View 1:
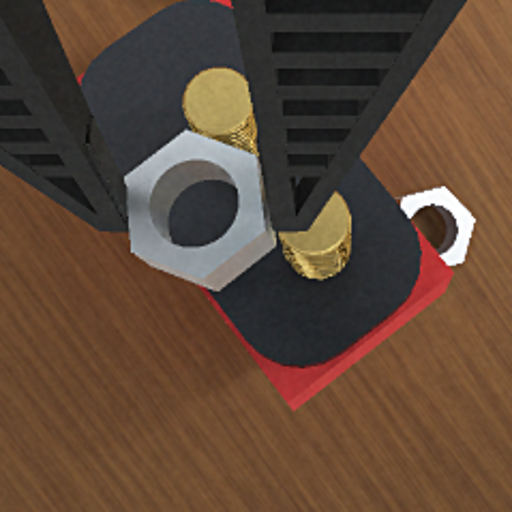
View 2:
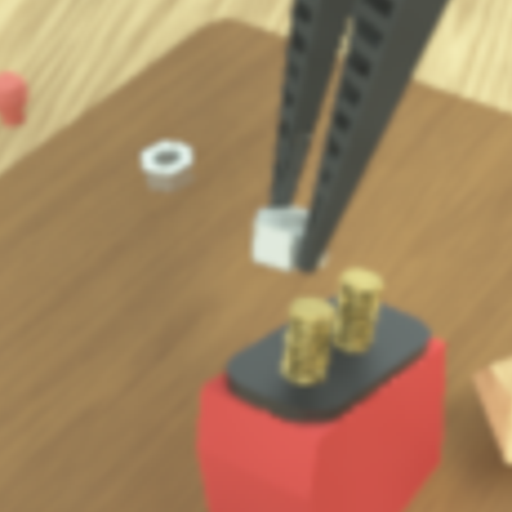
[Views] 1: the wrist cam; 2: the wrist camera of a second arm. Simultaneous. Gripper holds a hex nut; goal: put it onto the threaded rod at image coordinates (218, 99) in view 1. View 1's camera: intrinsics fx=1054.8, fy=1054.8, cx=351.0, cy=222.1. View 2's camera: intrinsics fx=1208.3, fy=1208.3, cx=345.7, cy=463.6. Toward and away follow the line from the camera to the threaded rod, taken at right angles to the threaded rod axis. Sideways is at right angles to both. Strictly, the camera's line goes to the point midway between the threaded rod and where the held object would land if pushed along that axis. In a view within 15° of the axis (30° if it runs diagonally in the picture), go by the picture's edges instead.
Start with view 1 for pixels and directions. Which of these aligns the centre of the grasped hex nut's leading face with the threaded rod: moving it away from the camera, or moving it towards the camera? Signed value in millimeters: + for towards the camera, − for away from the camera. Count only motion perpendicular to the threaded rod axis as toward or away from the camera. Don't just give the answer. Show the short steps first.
View 1: leading end at [209, 220], threaded rod at [218, 99]
View 2: leading end at [290, 256], threaded rod at [361, 278]
Let g be the gap along the axis, d the offset away from view 1's camera, and s the offset to the right in view 1
s ≈ -8.4 mm
In view 1 it looks -16.8 mm out along the axis: 0.37 g + 0.93 d + 0.06 s = -16.8
In view 2 it looks 2.5 mm out along the axis: 0.91 g + 0.32 d - 0.28 s = 2.5
Solving: g = 7.4 mm, d = -20.4 mm
Answer: -20.4

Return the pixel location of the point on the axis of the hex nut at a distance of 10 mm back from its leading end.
[194, 203]

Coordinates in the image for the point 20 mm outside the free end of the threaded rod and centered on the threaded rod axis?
[201, 49]

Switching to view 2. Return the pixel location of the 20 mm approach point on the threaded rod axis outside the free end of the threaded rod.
[372, 211]

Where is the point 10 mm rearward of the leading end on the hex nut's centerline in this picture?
[293, 221]

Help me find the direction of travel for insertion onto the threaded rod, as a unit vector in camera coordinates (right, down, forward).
[-0.14, 0.82, 0.56]

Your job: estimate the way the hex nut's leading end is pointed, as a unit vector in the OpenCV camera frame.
[-0.11, 0.87, 0.49]

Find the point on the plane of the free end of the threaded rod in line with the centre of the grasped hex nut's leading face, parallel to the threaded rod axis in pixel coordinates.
[287, 281]

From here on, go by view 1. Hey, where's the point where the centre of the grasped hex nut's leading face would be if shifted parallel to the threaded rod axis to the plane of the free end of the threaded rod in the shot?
[216, 232]

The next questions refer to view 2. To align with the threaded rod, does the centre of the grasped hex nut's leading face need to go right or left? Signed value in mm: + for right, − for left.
20.3

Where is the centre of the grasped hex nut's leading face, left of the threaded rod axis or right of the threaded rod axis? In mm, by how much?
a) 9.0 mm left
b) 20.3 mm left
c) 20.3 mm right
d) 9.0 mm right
b
